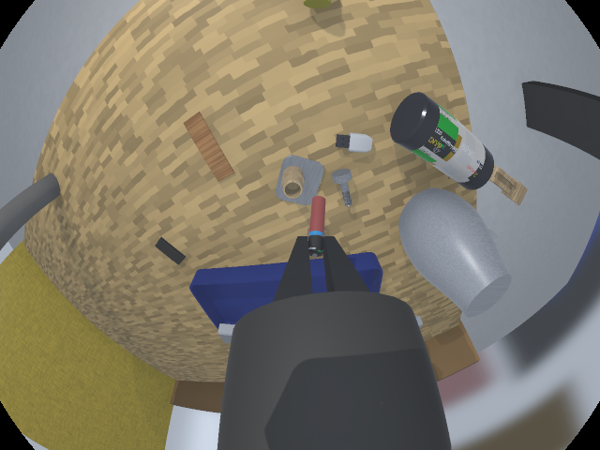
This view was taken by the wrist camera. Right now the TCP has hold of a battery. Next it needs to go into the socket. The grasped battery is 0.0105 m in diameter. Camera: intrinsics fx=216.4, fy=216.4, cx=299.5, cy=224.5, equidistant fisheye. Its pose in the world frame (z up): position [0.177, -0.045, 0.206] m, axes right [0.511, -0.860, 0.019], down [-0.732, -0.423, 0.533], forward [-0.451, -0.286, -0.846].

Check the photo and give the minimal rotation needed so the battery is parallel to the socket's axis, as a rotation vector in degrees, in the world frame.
[-9, 30, 0]
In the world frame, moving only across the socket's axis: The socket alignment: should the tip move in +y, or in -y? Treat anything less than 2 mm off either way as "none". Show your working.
Move right ≈ -19.9 mm, along [0.59, -0.80, 0.00]
Move away from the camera ≈ -2.0 mm, along [-0.80, -0.59, 0.00]
y: -19.9 × -0.8 + -2.0 × -0.59 = 17.1 mm
Answer: +y
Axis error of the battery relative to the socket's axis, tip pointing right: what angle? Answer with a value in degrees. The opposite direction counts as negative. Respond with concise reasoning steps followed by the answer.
Tip at x=318, y=199
30 mm back along its center line: x=316, y=235
If it were straight, that would be at x=323, y=219
The difference has a component of 7.5 px left
At about 1.5 px/mm, that's 7.5 / 1.5 = 5.0 mm
Its rear end leans asin(5.0 / 30) = 10° that way, so its tip points right
Answer: 10
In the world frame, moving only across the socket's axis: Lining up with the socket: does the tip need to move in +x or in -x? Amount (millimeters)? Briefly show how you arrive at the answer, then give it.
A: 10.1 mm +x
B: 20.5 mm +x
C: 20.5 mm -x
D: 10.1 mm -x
Move right ≈ -19.9 mm, along [0.59, -0.80, 0.00]
Move away from the camera ≈ -2.0 mm, along [-0.80, -0.59, 0.00]
x: -19.9 × 0.59 + -2.0 × -0.8 = -10.1 mm
Answer: D
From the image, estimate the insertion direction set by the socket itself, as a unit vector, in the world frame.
[0.00, 0.00, -1.00]
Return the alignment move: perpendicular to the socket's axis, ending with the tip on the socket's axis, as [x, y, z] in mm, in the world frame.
[-10.2, 17.2, 0.0]
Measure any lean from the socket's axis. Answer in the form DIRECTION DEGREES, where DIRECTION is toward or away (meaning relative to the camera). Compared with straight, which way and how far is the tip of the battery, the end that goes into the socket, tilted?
toward 30
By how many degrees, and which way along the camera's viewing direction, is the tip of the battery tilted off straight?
30° toward the camera
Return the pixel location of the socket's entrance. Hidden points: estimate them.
x=292, y=189
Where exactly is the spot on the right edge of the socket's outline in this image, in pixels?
x=300, y=189
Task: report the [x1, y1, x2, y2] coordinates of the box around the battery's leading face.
[312, 195, 325, 203]
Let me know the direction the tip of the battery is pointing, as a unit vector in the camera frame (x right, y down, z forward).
[0.10, -0.88, 0.46]
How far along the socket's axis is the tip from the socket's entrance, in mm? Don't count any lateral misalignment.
19.2 mm
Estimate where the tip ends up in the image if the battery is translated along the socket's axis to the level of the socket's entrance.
x=316, y=189
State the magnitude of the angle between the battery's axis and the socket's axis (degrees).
31
